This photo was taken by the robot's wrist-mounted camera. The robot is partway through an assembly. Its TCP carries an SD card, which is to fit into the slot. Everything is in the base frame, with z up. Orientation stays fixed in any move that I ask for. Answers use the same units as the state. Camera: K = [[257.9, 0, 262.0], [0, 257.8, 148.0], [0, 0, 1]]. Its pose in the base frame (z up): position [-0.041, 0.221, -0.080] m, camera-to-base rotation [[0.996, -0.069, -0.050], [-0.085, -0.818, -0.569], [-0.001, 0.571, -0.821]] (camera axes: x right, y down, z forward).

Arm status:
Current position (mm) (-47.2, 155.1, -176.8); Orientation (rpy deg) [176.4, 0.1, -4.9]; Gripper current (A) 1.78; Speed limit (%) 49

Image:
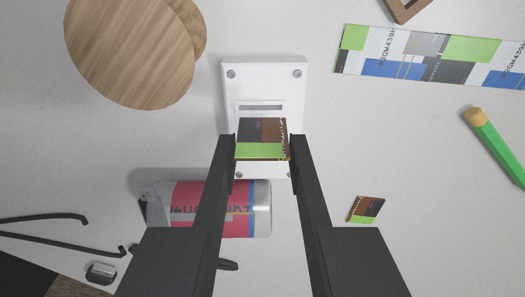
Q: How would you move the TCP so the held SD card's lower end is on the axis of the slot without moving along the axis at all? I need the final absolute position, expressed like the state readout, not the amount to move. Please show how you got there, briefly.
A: Now at (-47.2, 155.1, -176.8)
Move by (-1.6, -2.2, 0.0)
x: -47.2 - 1.6 = -48.8
y: 155.1 - 2.2 = 152.9
z: -176.8 + 0.0 = -176.8
=> (-48.8, 152.9, -176.8)
